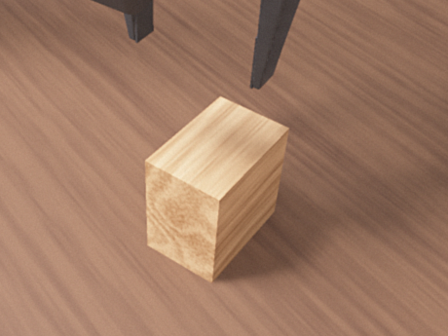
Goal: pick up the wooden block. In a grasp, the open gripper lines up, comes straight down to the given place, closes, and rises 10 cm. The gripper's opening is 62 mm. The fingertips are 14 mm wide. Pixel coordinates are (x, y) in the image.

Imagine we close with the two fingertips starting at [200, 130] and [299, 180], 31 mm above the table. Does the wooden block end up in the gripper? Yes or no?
Yes
